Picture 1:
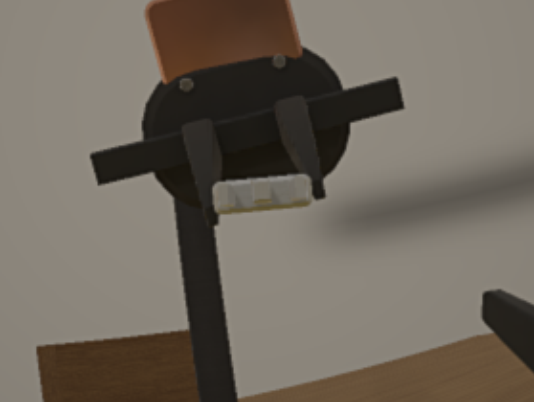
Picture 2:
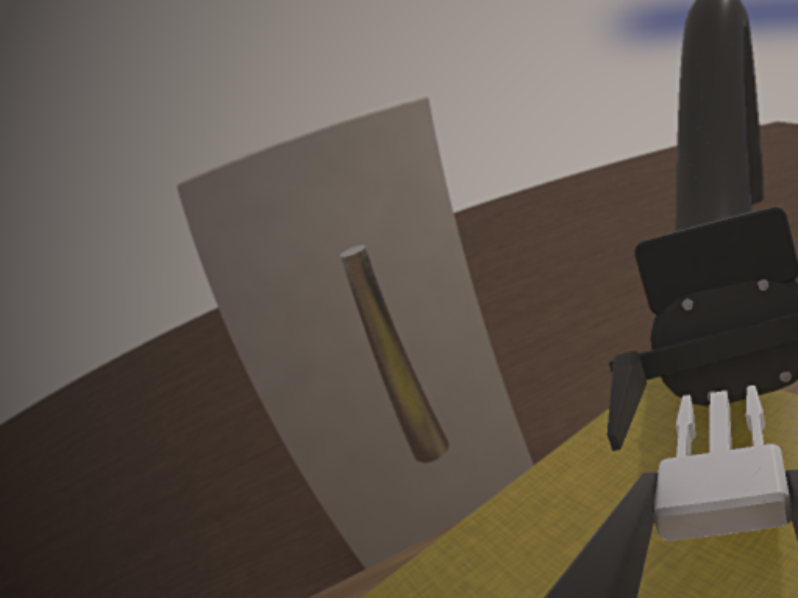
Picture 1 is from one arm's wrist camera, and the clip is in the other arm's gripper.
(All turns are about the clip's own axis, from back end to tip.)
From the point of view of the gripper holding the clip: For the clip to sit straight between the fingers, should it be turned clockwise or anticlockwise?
clockwise

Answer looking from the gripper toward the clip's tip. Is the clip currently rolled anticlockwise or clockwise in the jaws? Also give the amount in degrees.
anticlockwise, 9 degrees
